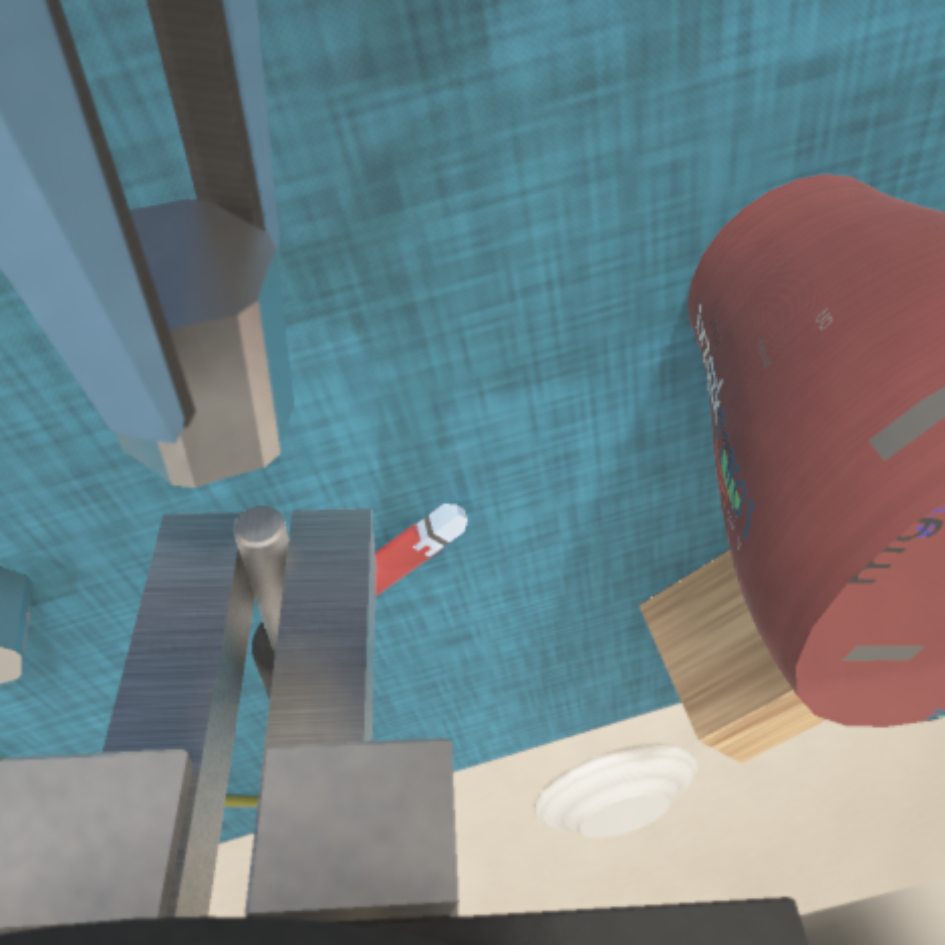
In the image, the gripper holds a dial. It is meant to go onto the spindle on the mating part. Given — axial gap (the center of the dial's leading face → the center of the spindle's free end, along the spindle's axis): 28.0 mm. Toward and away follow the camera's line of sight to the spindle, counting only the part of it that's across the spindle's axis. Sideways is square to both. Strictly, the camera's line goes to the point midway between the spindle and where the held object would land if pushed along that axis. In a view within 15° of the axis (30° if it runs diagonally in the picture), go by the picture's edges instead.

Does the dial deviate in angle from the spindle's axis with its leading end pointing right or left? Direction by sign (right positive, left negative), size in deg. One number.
-3

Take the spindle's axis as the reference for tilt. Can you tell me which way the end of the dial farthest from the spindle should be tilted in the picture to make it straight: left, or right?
Left
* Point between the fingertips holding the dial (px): [207, 338]
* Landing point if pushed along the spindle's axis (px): [249, 548]

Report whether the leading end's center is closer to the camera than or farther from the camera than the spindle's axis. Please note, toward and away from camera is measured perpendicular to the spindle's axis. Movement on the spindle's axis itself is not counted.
Closer

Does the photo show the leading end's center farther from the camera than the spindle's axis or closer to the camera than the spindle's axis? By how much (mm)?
Closer, 3.8 mm
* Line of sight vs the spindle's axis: 36°
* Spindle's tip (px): [258, 524]
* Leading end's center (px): [208, 420]
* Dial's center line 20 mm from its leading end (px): [177, 289]
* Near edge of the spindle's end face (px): [263, 541]

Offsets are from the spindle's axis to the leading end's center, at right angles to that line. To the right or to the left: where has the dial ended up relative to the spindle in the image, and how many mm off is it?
To the left, 2.2 mm
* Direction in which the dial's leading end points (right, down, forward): [-0.09, 0.60, 0.79]

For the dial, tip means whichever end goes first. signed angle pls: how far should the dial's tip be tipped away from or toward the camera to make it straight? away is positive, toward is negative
-2°

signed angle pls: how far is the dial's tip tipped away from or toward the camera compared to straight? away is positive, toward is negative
+2°
